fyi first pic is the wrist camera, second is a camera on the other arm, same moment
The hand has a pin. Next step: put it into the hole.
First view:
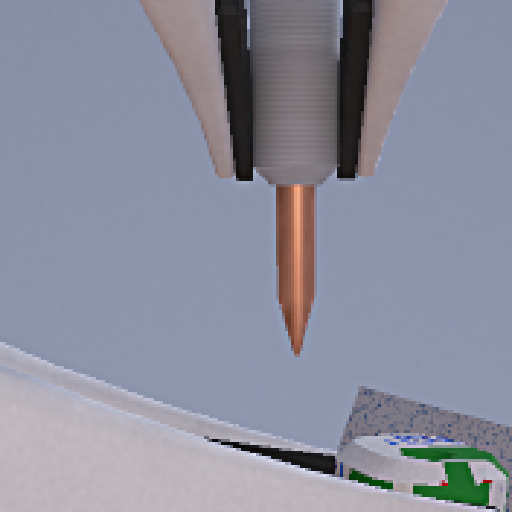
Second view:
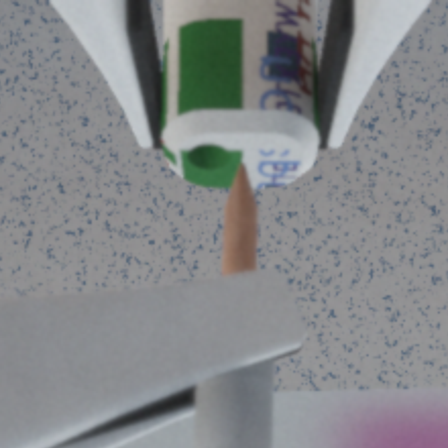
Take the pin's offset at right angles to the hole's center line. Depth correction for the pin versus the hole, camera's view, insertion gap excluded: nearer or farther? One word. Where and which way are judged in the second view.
farther

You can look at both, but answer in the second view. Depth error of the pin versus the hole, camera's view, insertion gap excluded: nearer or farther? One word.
nearer

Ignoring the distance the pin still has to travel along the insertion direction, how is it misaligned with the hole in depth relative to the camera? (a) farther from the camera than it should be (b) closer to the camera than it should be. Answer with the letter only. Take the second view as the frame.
b

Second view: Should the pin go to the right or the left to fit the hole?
It should go to the left.

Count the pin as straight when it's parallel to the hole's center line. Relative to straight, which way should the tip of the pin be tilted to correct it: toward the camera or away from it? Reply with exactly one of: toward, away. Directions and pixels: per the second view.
toward

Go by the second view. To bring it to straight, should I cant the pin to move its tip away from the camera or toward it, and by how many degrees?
Tip toward the camera, 3°

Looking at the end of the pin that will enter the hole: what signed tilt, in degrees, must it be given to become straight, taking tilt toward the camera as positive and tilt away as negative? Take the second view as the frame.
3°

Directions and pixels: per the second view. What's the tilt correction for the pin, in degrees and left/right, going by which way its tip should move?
2° left

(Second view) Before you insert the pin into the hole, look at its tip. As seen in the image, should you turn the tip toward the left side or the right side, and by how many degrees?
The left side, 2 degrees
